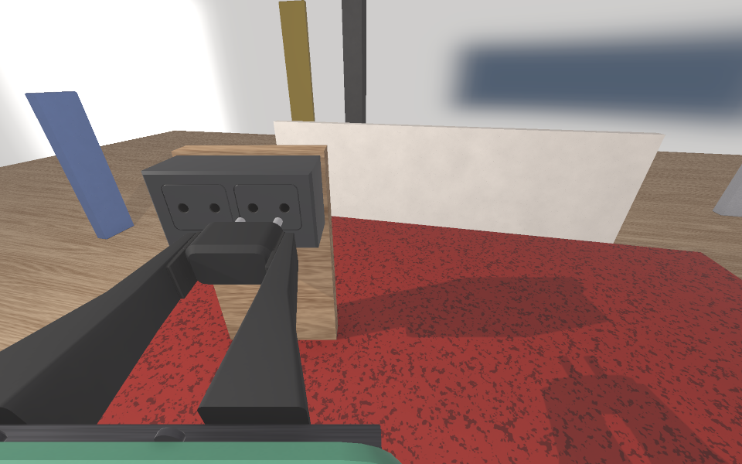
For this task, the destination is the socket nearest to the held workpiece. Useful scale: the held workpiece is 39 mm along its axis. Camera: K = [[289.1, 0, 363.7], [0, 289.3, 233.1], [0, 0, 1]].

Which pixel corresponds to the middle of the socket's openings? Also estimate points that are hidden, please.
(268, 208)
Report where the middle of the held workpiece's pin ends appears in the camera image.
(260, 220)
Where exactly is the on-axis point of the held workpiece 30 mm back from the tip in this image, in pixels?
(238, 255)
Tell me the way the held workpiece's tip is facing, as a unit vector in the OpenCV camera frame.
[0.00, -0.53, 0.85]
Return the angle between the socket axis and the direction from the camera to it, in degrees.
30°
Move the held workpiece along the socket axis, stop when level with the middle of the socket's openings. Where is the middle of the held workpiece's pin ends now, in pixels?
(274, 200)
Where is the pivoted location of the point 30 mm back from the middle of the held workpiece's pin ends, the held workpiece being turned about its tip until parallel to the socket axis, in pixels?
(237, 252)
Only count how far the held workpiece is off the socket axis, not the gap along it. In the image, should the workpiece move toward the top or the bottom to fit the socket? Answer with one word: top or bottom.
bottom
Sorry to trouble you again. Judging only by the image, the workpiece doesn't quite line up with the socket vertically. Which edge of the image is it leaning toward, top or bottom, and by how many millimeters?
Top, 5.1 mm
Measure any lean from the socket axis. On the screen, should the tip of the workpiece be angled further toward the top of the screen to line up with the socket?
No
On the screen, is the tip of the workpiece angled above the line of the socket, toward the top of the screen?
Yes
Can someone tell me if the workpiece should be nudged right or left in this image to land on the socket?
It should be nudged left.
